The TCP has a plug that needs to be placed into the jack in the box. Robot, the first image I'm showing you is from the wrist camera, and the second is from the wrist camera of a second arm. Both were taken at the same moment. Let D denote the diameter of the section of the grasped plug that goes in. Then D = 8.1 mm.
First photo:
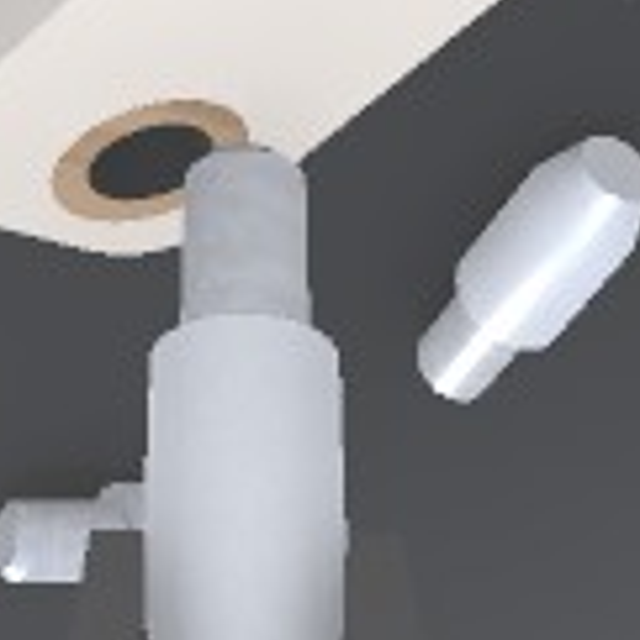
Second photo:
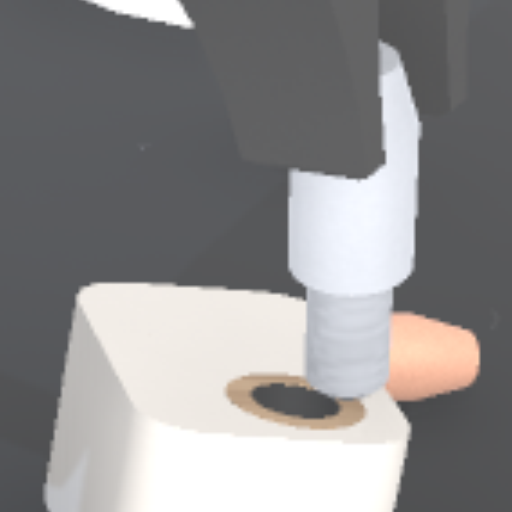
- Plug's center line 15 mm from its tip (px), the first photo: (244, 375)

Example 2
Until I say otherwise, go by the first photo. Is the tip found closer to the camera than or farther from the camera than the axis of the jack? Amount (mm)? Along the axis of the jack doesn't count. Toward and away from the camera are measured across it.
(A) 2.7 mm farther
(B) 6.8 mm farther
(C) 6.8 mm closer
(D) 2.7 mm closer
A

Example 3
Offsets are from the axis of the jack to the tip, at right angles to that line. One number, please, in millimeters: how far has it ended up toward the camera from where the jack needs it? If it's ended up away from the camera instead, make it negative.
-2.7 mm
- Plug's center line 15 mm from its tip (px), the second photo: (350, 253)
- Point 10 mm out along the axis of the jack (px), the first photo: (190, 294)

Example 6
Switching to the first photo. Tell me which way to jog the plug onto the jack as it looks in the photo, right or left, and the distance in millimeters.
Left, 5.8 millimeters

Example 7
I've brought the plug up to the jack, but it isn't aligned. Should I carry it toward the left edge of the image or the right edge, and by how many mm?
The left edge, 5.8 mm
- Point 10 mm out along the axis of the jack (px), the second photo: (314, 304)
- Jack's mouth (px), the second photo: (295, 401)
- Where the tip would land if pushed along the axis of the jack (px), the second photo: (344, 392)
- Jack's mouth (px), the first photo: (151, 162)
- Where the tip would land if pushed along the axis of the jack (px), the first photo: (241, 155)
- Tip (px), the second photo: (346, 383)
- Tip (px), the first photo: (245, 167)

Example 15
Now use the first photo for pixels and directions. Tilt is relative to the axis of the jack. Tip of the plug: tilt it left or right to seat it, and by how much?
Left by 16°

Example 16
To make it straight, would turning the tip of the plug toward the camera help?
Yes

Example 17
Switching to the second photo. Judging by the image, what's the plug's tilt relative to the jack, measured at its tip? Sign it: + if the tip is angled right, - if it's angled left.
8°

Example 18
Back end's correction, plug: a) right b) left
a

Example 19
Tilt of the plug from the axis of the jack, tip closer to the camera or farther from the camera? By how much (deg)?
14° farther

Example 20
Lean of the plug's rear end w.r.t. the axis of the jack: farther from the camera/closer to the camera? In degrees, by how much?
14° closer
